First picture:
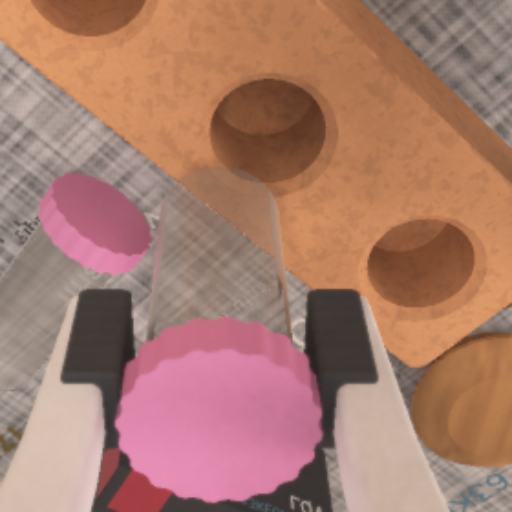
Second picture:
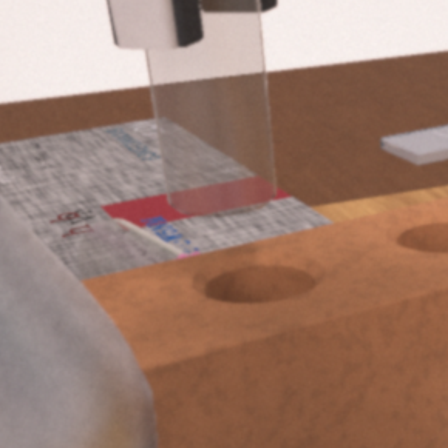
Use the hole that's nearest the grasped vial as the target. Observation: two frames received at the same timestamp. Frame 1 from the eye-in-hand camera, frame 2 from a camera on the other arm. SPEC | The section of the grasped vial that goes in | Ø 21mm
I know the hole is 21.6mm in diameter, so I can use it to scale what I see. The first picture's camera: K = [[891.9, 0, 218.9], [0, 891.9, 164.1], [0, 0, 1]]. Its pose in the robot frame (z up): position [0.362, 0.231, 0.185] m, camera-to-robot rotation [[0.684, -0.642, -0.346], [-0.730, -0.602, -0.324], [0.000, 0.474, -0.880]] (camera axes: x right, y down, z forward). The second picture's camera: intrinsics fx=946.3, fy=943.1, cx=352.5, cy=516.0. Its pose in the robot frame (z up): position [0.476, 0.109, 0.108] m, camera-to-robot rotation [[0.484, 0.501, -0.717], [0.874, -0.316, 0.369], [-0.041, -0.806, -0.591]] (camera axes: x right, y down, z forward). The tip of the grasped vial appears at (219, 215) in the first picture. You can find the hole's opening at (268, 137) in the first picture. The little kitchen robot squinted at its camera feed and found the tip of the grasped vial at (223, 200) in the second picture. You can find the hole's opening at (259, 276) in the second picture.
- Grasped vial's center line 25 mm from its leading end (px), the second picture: (206, 61)
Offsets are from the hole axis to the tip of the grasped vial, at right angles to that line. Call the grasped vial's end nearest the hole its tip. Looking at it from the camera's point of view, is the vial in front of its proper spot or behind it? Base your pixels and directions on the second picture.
behind
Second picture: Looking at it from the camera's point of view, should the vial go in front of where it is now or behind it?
front
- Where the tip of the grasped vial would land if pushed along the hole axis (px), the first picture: (219, 185)
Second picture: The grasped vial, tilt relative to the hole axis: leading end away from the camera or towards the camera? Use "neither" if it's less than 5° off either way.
neither
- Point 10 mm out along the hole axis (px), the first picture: (271, 163)
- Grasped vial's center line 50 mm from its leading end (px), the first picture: (219, 420)
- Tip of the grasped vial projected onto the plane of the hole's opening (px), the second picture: (229, 255)
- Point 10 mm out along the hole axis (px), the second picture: (253, 224)
